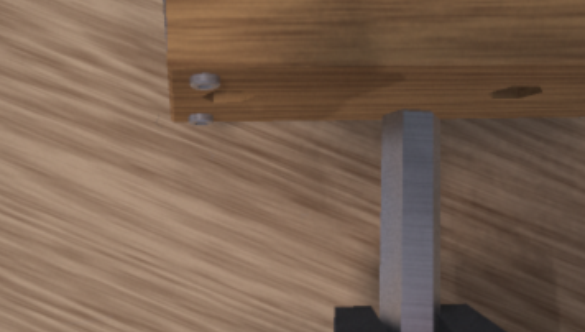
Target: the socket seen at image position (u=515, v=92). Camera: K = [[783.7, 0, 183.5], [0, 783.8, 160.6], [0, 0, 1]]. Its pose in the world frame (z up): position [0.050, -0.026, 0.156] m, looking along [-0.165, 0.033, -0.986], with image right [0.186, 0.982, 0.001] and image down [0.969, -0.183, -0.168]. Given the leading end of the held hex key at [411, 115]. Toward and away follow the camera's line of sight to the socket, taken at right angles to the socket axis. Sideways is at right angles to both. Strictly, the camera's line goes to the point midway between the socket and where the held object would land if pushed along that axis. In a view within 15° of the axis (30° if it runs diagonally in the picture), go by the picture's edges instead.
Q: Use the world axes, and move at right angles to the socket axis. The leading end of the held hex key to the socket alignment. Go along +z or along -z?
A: -z
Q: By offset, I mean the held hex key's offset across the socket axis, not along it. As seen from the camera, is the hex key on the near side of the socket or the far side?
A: near
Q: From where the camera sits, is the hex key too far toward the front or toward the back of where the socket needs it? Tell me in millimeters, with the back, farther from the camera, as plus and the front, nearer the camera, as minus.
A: -20.9 mm
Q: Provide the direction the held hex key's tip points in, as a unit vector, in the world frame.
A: [-0.97, 0.25, -0.04]
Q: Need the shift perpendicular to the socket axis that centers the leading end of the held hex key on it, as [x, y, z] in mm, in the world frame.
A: [3.7, 21.1, -14.2]
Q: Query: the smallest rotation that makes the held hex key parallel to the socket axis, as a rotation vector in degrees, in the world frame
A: [0, 2, 5]
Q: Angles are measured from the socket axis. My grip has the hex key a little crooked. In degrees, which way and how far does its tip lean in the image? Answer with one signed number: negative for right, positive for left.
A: -3.6°
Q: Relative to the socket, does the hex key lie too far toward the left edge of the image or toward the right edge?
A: It lies too far toward the left edge.
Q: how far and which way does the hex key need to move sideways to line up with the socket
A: 15.0 mm right
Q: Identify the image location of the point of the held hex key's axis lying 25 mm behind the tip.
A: [409, 292]
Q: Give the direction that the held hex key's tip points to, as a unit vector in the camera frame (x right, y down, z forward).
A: [0.07, -0.98, 0.21]
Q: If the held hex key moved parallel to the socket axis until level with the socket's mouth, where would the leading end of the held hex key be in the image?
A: [408, 69]
